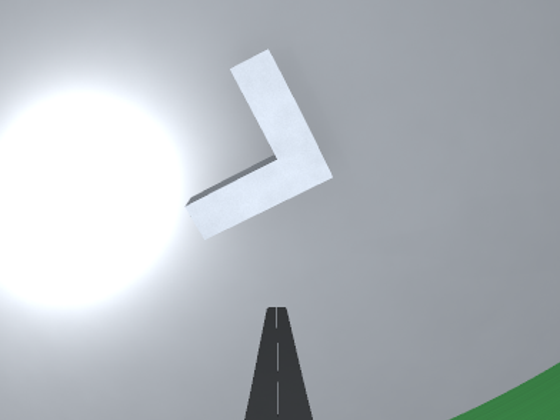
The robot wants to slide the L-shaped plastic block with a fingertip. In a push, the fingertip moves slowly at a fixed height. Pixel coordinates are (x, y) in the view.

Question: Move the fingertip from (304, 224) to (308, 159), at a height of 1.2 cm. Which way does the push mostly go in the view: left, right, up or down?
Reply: up

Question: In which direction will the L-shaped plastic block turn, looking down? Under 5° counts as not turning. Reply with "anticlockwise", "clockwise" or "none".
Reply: anticlockwise
